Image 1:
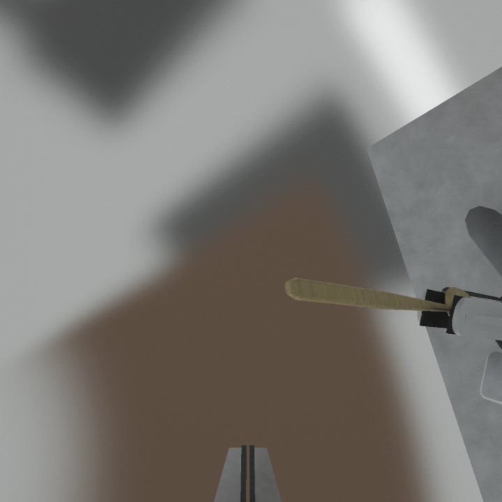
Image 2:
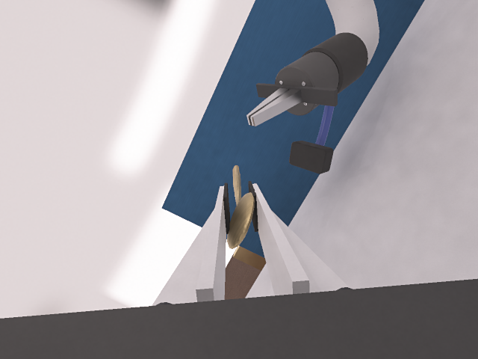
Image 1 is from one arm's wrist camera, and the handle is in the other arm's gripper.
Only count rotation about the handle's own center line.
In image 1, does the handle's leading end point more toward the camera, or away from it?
Toward
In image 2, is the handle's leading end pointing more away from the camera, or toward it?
Away
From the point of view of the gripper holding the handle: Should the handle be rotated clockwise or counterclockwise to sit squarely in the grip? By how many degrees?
Counterclockwise, 31°
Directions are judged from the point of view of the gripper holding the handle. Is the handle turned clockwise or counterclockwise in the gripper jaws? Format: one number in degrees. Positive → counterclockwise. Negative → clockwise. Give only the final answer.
-31
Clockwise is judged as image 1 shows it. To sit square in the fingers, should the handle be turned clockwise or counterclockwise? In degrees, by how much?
Clockwise, 31°
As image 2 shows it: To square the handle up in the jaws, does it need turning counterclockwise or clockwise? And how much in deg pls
Counterclockwise, 31°
